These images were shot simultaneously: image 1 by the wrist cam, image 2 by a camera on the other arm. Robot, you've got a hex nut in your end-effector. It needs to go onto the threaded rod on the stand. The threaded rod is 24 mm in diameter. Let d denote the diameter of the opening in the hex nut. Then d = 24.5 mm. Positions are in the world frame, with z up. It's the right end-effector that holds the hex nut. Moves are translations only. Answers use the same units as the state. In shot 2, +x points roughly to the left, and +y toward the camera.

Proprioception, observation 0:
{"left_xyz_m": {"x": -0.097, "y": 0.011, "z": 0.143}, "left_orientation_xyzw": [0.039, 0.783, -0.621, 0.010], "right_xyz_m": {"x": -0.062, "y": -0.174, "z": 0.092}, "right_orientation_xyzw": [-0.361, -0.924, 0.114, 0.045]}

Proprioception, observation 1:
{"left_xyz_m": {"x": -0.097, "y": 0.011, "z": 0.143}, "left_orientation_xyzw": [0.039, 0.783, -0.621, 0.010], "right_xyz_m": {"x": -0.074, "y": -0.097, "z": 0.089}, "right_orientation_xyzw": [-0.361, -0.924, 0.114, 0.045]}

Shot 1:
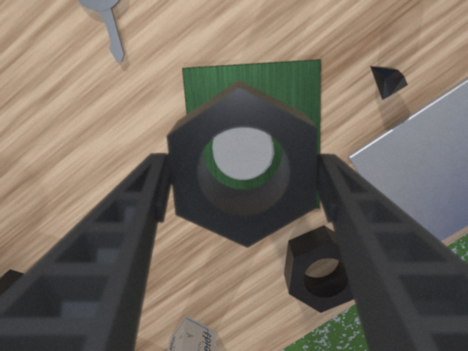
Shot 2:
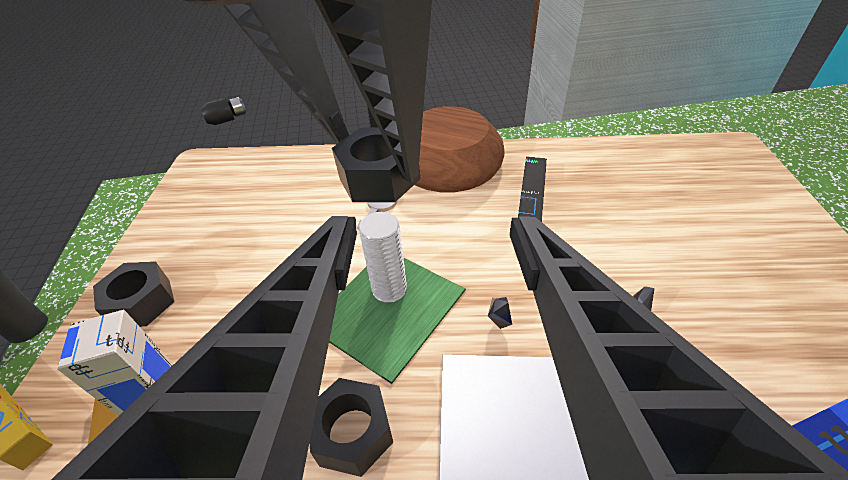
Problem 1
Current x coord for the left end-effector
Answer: -0.097 m
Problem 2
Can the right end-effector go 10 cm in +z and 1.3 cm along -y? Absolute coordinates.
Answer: {"x": -0.074, "y": -0.110, "z": 0.189}
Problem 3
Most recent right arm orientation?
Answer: [-0.361, -0.924, 0.114, 0.045]
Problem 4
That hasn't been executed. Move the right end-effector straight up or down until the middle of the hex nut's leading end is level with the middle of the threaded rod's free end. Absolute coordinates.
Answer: {"x": -0.074, "y": -0.097, "z": 0.062}
